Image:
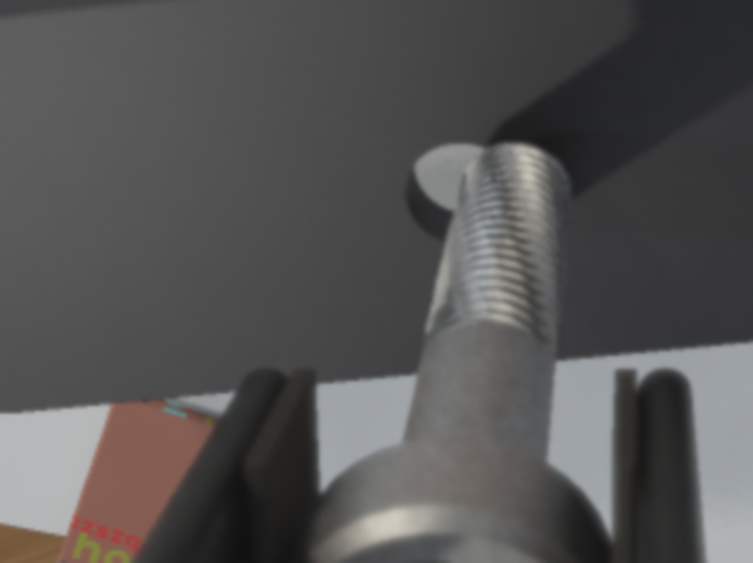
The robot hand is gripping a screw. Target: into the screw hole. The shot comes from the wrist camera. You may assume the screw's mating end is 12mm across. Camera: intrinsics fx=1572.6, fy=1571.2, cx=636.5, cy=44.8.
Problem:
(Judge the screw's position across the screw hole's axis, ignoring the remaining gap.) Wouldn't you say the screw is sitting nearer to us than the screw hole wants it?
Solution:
Yes

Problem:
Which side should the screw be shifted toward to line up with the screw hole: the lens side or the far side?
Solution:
the far side

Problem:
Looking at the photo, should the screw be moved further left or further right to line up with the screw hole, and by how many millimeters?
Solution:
Further left, 6 mm

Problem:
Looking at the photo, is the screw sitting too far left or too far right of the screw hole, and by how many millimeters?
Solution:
Too far right, 6 mm
